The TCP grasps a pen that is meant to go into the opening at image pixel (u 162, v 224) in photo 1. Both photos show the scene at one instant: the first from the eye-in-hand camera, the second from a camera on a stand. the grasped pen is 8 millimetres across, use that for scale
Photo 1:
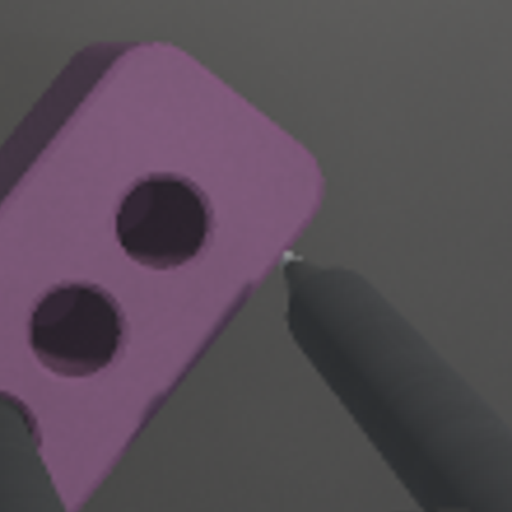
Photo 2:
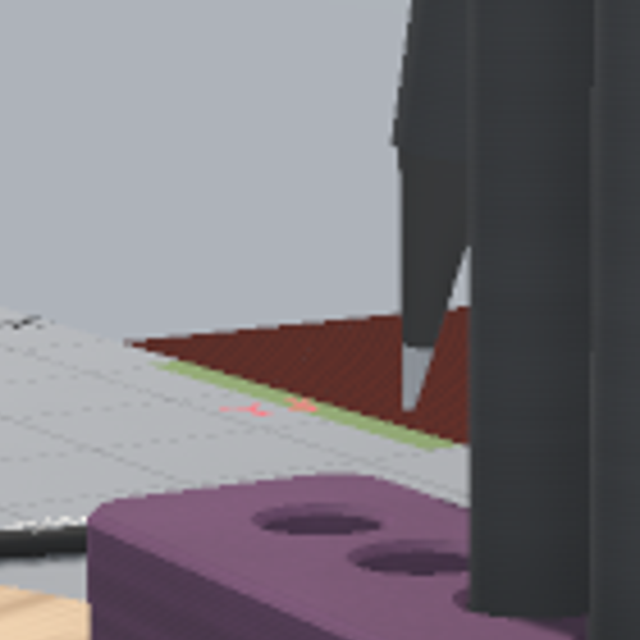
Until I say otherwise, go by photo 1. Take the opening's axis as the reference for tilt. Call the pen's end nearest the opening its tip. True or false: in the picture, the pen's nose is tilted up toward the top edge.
True

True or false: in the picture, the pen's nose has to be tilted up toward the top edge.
False

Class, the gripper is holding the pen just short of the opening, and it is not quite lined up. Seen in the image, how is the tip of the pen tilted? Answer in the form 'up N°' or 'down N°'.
up 9°

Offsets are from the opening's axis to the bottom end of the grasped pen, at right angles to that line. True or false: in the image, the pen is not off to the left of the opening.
True

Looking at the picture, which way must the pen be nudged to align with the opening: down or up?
Up

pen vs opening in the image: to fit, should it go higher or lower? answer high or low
high
